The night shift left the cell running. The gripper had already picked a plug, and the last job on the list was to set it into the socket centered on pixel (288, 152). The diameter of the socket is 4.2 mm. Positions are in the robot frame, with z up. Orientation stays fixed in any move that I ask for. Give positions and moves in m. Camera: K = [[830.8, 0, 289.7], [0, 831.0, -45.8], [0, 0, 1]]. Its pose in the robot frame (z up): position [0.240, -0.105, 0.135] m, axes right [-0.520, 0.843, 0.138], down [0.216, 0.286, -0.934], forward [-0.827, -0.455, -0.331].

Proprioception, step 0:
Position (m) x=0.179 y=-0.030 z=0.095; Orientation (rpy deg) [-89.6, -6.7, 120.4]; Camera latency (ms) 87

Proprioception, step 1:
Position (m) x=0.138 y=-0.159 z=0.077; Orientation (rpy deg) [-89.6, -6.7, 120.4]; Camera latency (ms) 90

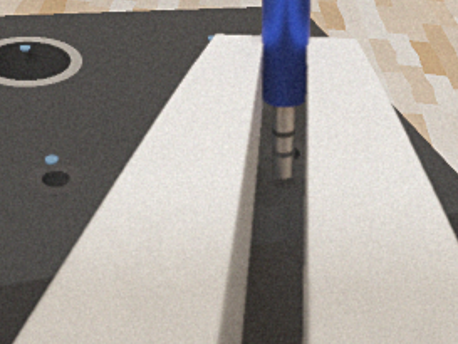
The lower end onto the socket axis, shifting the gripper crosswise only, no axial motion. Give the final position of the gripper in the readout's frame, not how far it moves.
x=0.125 y=-0.165 z=0.077

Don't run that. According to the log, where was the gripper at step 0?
x=0.179 y=-0.030 z=0.095
